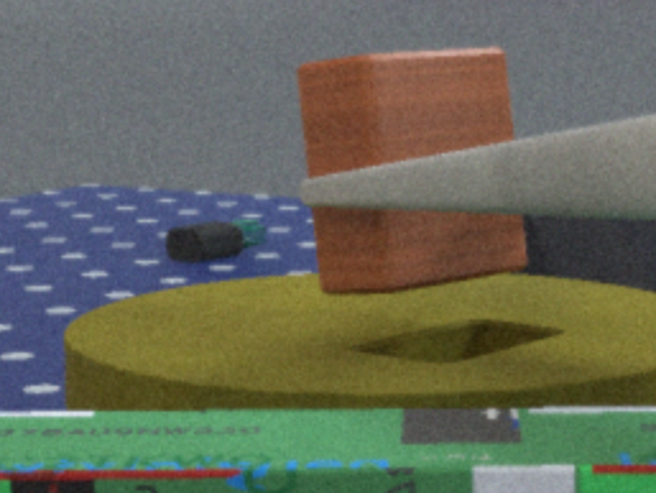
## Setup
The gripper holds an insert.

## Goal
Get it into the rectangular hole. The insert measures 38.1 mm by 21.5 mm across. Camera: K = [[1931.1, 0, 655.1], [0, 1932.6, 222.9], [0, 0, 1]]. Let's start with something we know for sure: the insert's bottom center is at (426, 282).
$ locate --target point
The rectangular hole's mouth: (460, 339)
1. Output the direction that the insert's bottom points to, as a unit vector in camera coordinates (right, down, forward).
[0.10, 0.99, 0.05]
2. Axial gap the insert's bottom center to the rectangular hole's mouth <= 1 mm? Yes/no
No
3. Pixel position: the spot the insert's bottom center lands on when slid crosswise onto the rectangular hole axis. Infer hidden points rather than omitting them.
(460, 287)
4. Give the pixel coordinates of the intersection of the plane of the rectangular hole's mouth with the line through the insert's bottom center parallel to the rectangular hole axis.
(426, 334)
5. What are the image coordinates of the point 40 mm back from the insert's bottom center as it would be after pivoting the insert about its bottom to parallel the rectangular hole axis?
(426, 77)
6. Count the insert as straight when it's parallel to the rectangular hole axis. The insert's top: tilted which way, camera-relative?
Away from the camera.
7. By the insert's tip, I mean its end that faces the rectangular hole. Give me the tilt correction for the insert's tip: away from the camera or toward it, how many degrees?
Away from the camera, 5°
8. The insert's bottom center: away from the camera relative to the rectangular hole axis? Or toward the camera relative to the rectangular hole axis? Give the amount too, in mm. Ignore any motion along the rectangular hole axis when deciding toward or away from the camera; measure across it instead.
Hard to tell from this view: probably between 2.0 mm toward and 9.0 mm away. I'd look again from closer, or from another side.
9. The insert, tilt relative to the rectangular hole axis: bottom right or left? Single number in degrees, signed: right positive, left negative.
6
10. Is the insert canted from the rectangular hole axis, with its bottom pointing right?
Yes
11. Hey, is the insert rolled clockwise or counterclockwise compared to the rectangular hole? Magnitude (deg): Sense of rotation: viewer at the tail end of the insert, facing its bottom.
Clockwise, 9°
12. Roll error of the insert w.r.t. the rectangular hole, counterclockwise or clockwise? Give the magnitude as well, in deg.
Clockwise, 9°
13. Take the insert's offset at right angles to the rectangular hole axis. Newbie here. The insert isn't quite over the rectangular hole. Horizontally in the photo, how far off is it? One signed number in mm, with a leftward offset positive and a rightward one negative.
+6.6 mm
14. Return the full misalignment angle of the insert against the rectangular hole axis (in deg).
8°
